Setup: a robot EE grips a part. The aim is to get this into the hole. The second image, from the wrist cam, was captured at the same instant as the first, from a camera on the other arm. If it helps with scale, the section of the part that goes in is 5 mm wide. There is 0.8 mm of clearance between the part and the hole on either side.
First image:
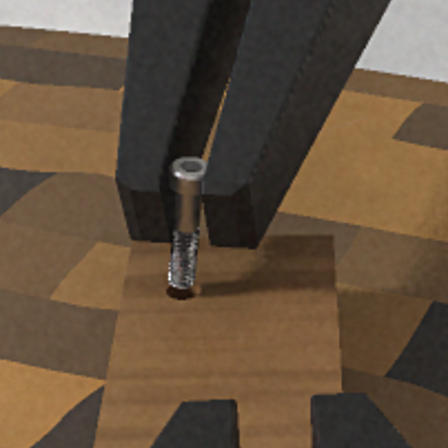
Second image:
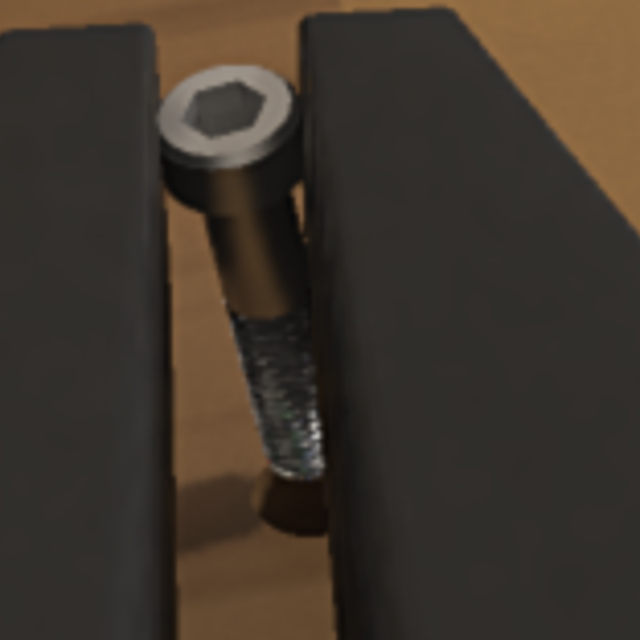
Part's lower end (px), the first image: (181, 281)
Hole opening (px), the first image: (183, 290)
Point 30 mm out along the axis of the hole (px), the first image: (171, 149)
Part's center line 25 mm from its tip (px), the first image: (191, 166)
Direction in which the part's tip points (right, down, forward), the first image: [-0.09, 0.71, 0.70]
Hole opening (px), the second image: (310, 493)
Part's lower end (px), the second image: (308, 448)
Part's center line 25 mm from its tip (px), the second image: (224, 109)
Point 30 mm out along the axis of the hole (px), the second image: (296, 78)
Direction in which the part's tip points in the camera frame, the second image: [0.21, 0.70, 0.68]
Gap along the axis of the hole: 3 mm
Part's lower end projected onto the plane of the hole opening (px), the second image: (309, 480)
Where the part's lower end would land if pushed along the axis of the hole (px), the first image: (182, 293)
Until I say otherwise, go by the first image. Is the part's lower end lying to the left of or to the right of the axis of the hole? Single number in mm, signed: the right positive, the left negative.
0
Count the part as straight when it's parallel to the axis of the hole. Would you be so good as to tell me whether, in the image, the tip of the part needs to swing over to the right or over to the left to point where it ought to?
It needs to swing 8° over to the right.
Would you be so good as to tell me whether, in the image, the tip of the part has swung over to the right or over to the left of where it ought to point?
It has swung 8° over to the left.
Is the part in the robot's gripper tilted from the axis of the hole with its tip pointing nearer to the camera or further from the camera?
Further
